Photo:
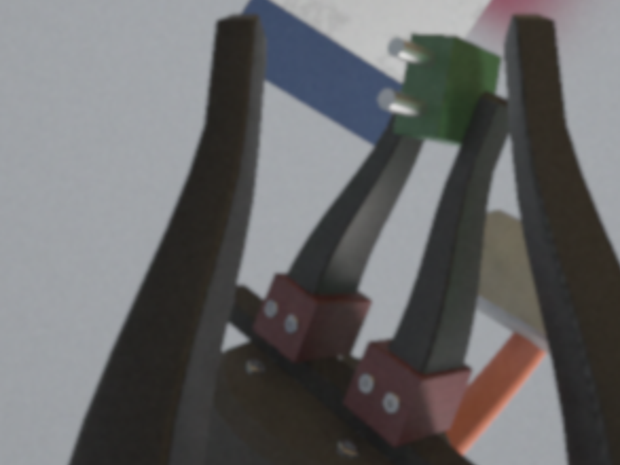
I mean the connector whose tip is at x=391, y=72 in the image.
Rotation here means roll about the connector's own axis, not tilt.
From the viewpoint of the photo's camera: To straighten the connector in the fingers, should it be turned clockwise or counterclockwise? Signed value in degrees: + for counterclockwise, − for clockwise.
-14

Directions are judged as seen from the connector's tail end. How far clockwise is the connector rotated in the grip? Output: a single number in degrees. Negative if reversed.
14

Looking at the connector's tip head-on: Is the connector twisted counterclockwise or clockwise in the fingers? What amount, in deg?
14 deg counterclockwise
